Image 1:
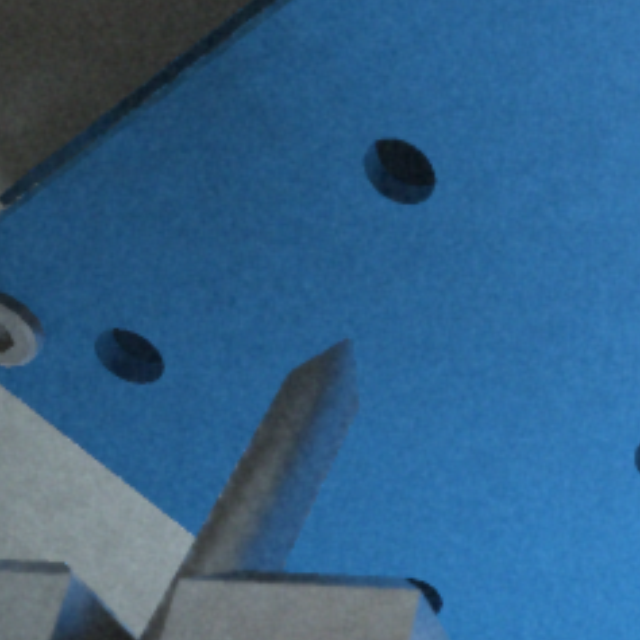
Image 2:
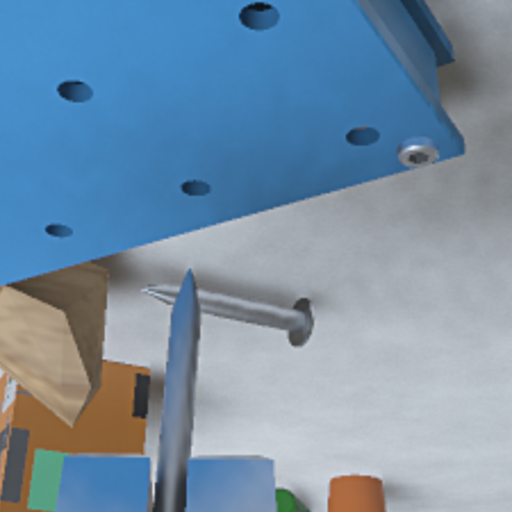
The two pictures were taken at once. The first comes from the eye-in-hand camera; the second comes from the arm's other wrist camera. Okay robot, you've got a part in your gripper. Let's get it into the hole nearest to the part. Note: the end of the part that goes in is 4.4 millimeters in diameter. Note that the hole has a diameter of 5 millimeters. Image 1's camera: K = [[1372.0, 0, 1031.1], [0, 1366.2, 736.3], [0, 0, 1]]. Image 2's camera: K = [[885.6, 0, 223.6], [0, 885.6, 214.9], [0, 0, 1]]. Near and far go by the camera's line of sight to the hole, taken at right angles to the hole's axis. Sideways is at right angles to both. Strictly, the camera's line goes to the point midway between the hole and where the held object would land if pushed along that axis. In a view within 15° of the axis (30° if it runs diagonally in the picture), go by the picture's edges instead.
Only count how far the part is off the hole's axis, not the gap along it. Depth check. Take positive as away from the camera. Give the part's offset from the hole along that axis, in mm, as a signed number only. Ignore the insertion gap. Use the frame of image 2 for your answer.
-4.4
